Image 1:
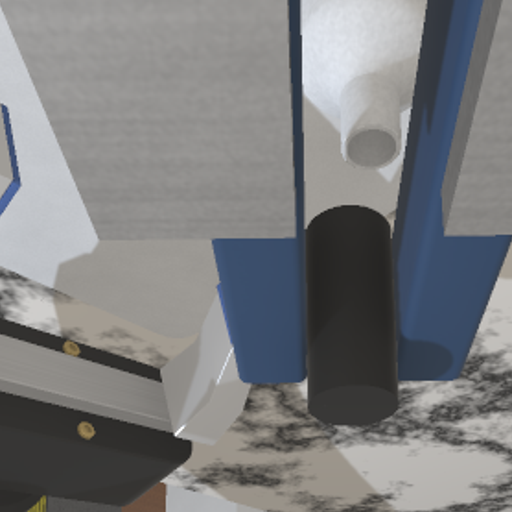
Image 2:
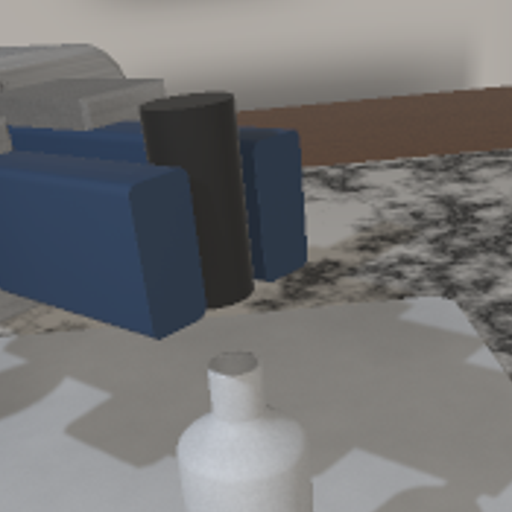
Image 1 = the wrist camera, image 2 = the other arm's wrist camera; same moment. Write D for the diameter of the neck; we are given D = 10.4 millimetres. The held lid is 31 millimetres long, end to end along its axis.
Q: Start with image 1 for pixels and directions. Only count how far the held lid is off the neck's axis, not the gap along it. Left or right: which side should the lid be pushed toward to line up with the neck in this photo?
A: right
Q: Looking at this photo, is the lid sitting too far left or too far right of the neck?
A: It's sitting too far left.
